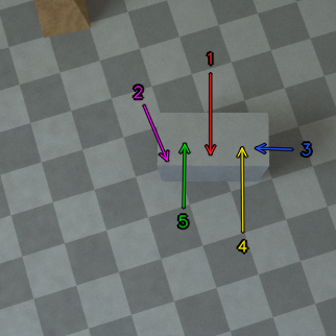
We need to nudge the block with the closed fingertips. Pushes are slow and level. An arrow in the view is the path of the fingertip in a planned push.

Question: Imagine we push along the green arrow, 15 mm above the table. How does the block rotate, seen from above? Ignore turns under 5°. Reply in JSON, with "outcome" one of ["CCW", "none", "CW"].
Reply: {"outcome": "CW"}
